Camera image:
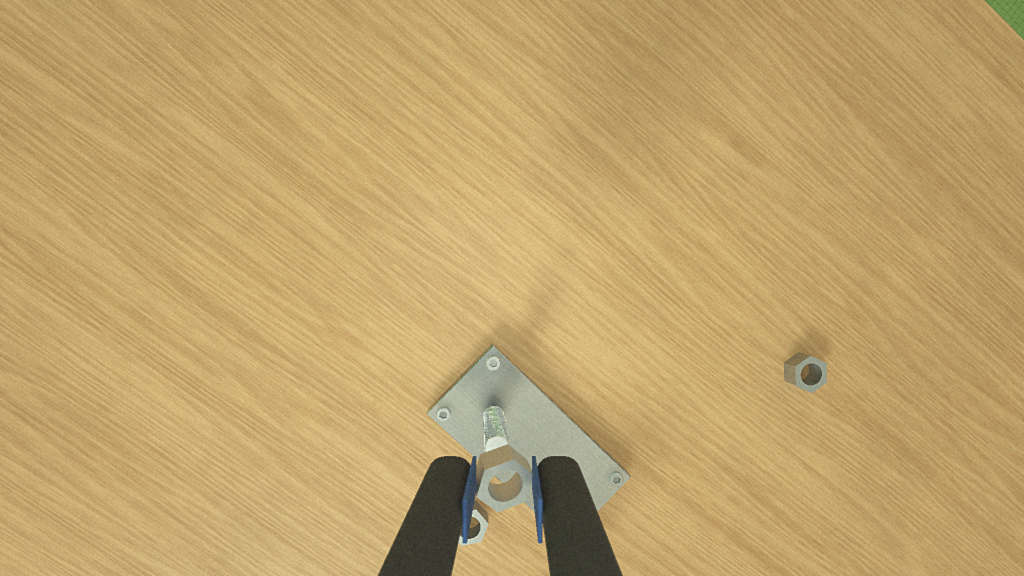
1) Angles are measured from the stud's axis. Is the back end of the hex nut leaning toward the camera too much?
No
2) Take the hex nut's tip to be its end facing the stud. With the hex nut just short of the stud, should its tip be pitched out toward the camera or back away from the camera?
Back away from the camera
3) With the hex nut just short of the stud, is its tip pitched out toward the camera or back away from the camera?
Out toward the camera
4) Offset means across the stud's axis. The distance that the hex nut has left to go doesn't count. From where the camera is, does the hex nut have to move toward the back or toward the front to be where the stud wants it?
back
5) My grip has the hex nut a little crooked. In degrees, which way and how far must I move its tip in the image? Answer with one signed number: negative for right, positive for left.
-8°
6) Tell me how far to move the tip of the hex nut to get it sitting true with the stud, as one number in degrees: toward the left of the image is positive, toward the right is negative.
-8°
